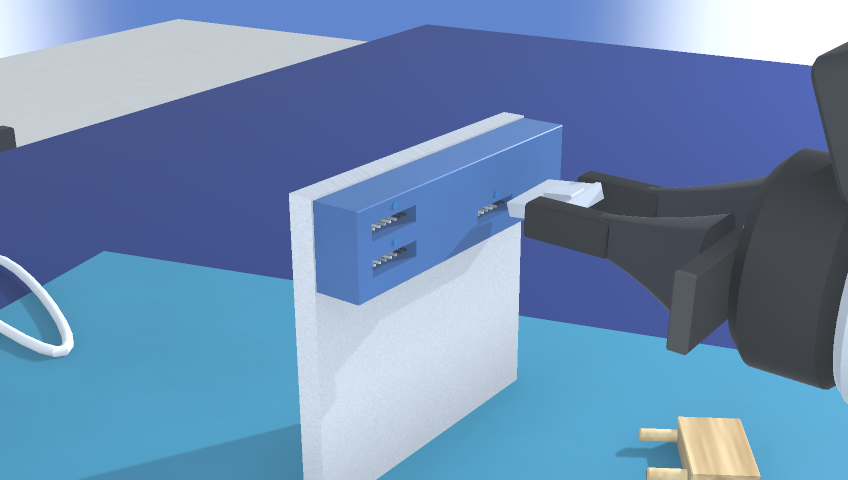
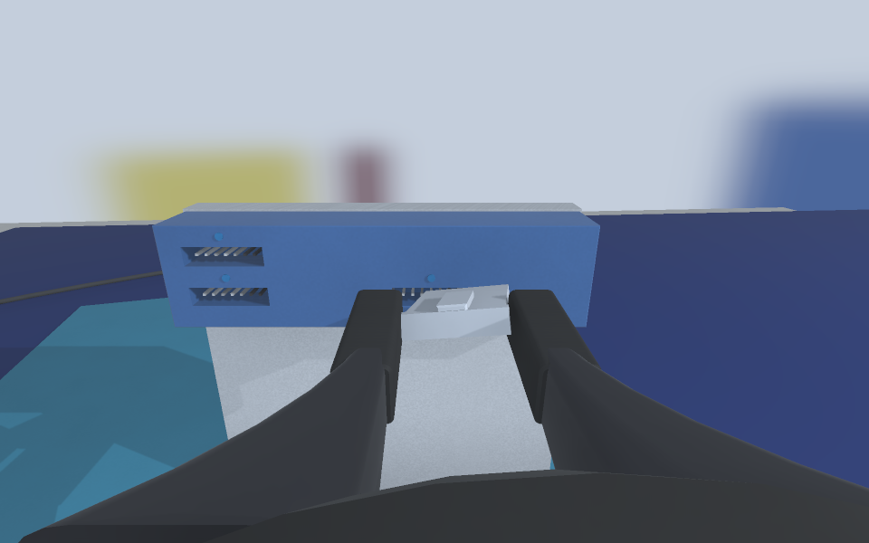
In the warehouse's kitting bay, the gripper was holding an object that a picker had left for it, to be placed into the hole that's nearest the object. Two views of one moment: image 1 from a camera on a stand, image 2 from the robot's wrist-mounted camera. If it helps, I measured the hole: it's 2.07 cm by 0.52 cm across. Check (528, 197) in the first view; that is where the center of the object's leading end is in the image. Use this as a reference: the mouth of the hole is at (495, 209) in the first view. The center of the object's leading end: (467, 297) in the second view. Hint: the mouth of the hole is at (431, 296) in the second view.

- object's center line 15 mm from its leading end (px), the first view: (562, 201)
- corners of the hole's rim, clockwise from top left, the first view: (477, 210), (512, 193), (512, 208), (477, 225)
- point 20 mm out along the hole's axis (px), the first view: (547, 221)
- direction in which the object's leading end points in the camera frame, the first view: [-0.64, -0.11, 0.76]
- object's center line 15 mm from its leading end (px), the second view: (458, 313)
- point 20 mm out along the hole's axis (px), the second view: (431, 333)
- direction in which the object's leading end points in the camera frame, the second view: [0.21, -0.18, 0.96]
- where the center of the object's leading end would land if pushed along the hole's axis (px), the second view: (465, 286)
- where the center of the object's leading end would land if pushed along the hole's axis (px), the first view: (510, 193)

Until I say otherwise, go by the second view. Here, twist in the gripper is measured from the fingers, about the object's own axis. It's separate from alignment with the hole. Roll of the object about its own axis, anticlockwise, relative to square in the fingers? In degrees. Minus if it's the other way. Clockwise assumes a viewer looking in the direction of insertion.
8

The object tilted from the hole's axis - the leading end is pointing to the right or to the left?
right

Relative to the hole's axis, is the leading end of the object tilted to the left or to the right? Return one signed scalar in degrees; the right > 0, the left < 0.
11

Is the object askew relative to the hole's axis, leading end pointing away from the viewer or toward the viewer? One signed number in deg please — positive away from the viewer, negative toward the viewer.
11

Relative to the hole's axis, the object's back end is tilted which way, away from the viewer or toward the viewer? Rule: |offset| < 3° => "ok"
toward

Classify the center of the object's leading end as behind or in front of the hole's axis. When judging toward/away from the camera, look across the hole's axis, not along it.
in front

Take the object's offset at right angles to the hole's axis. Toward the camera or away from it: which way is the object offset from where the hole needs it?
Toward

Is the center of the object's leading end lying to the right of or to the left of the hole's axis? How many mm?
9.2 mm right

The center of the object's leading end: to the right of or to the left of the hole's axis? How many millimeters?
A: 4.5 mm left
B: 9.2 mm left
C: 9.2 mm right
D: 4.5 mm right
C

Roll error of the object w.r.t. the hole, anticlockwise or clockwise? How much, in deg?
9° anticlockwise

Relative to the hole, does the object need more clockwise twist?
Yes.

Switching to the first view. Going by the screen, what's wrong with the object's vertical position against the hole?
It's high

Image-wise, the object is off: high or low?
High
